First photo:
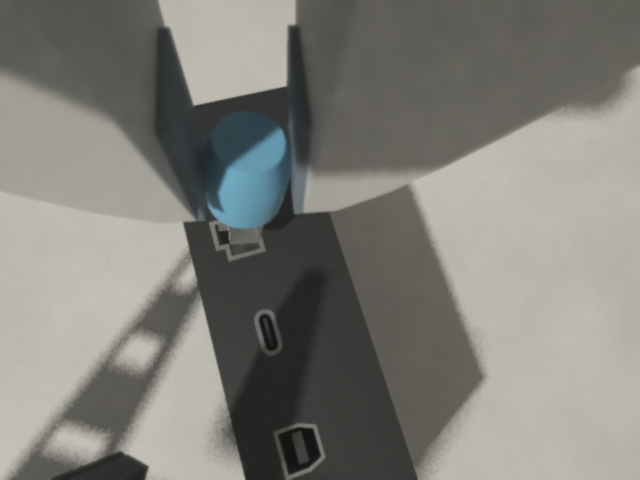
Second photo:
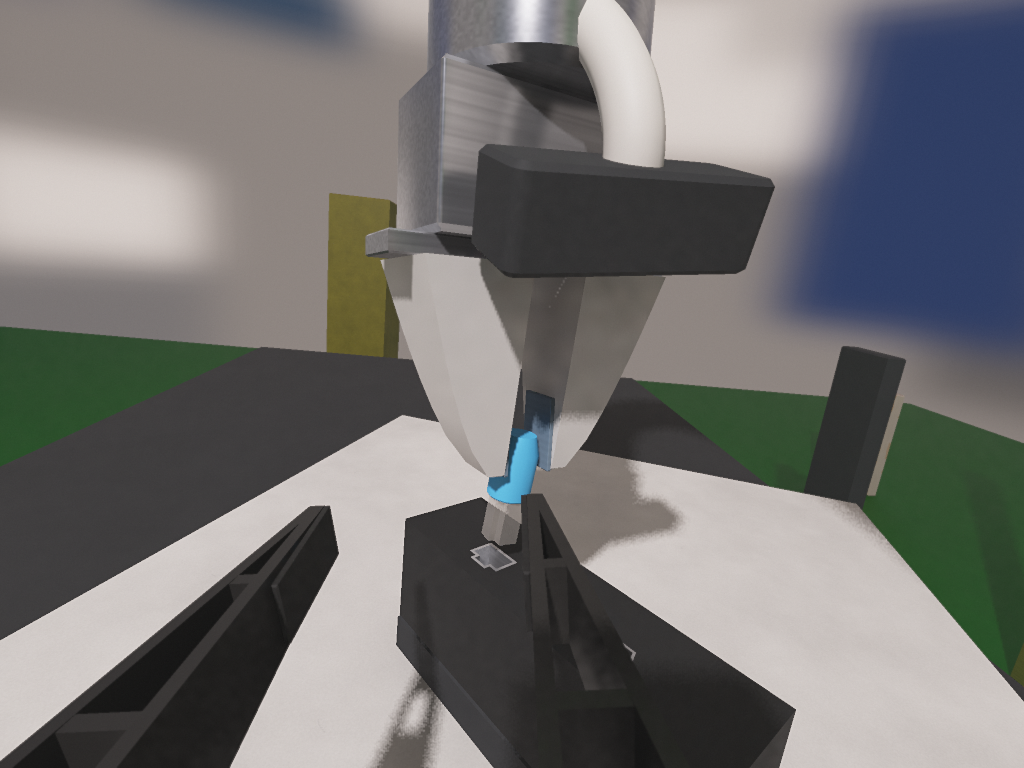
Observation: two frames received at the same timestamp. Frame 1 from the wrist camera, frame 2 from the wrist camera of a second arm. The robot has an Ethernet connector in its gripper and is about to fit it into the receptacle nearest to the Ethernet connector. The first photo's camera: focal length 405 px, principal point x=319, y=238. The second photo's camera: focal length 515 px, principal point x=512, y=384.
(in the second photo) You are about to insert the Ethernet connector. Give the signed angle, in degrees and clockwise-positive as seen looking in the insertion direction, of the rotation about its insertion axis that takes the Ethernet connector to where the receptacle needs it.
-11°
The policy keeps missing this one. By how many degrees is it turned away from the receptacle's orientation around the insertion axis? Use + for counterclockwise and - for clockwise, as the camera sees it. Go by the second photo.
-11°
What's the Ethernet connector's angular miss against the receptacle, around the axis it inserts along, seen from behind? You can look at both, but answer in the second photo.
11 degrees clockwise
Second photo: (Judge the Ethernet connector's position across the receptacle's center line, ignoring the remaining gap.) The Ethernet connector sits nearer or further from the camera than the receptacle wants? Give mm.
Further, 1 mm.
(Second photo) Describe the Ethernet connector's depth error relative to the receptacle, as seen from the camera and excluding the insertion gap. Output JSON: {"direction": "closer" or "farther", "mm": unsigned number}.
{"direction": "farther", "mm": 1}
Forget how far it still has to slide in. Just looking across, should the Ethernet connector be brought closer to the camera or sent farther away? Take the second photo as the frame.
closer
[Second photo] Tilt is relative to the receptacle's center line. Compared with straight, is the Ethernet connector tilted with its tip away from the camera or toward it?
It's tilted with its tip toward the camera.
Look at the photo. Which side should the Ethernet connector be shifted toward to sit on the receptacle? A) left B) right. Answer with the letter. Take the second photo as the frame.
A
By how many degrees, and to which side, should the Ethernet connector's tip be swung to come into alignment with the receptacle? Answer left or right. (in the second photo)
6 degrees, right
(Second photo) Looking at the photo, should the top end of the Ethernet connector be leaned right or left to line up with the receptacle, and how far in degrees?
Left, 6°
